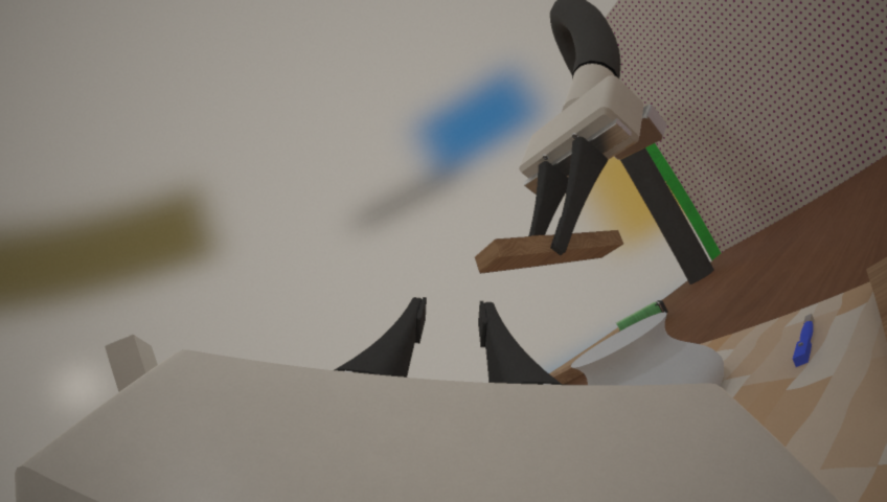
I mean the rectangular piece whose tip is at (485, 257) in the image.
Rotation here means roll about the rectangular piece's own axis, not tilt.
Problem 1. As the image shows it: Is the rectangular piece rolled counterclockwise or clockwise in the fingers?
counterclockwise
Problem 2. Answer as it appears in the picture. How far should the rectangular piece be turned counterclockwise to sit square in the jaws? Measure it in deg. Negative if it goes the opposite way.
-8
